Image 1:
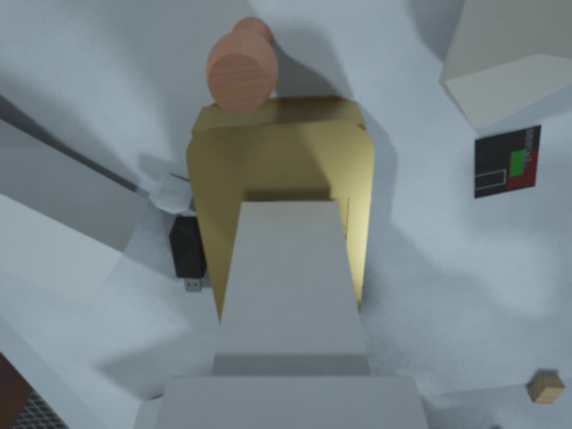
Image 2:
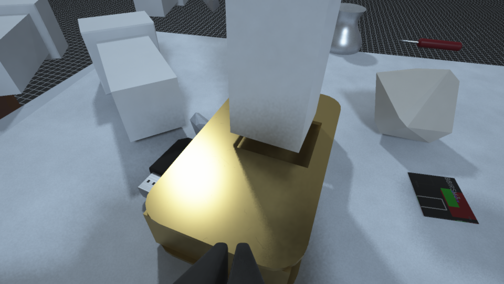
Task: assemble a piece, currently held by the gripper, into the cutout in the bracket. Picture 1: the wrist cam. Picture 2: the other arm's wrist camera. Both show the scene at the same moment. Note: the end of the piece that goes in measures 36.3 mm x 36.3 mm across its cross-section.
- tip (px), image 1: [290, 239]
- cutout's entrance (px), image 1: [301, 237]
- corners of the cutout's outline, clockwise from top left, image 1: [252, 201], [349, 197], [344, 269], [259, 271]
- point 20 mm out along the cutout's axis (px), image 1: [303, 270]
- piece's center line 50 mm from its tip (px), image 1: [290, 342]
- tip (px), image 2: [275, 122]
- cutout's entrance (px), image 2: [281, 134]
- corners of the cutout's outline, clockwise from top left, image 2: [260, 107], [322, 122], [307, 168], [235, 146]
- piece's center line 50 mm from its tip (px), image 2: [285, 26]
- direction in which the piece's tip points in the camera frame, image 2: [-0.03, 0.75, 0.66]
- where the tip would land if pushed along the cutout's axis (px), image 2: [274, 129]
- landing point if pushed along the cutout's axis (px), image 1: [289, 232]
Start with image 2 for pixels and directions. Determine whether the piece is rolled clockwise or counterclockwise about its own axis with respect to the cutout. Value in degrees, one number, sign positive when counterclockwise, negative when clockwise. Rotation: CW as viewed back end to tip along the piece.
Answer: -1.8
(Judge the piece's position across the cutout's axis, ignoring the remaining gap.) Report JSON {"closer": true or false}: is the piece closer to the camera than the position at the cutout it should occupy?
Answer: {"closer": false}
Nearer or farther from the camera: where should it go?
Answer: nearer
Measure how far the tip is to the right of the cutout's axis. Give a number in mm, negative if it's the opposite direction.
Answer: -3.9
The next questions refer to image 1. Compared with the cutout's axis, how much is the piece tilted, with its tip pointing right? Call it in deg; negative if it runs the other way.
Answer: 0.3
